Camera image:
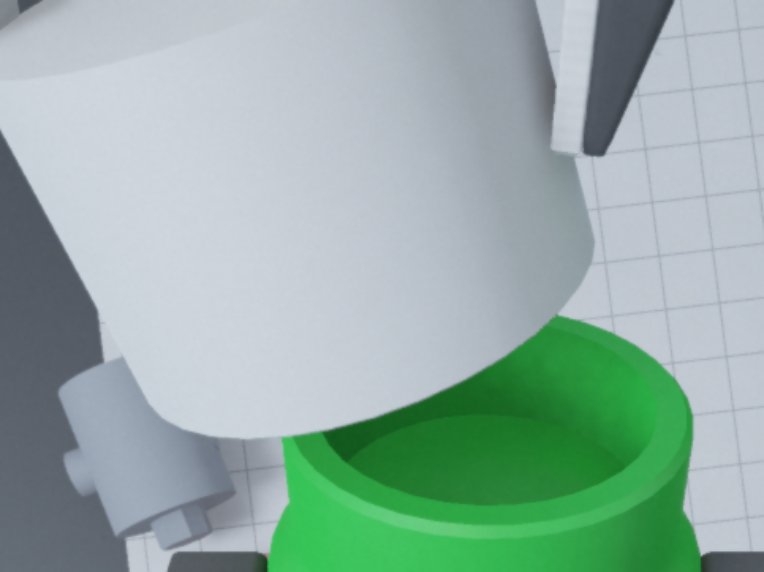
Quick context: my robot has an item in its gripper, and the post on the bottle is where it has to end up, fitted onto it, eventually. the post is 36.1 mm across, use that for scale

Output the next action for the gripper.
Tilt the item's rear end 17 degrees right, pivoting on its leading end. Shift the item 10.3 mm right and 4.4 mm towards the camera. Then push it straight on.
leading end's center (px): [365, 300]
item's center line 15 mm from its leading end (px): [300, 132]
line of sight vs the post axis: 57 degrees
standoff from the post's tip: 7.7 mm
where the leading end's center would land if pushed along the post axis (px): [370, 378]
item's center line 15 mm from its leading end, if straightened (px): [355, 125]
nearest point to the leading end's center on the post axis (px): [488, 324]
